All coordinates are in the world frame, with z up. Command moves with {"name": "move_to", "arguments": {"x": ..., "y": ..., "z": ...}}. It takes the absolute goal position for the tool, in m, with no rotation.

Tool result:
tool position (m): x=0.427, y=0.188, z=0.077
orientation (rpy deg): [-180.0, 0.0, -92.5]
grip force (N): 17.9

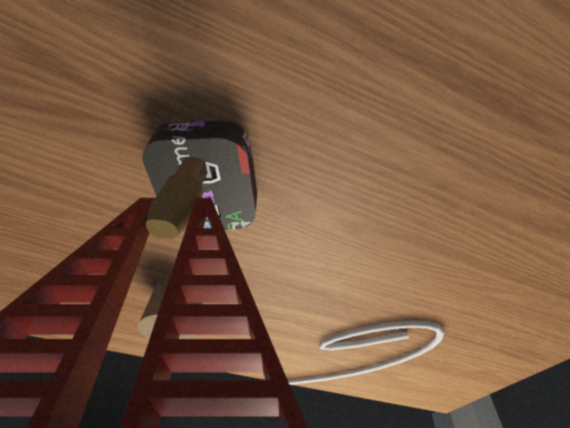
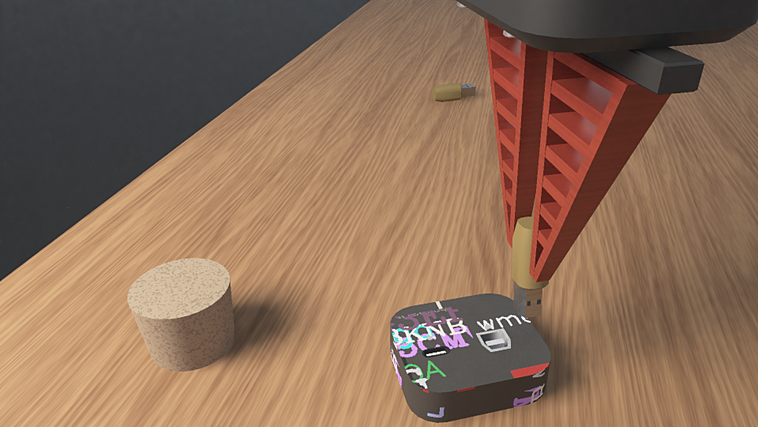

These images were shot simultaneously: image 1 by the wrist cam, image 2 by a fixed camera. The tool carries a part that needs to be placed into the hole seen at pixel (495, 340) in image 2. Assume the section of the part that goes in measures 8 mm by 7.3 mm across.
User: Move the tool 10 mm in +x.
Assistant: {"name": "move_to", "arguments": {"x": 0.437, "y": 0.188, "z": 0.077}}
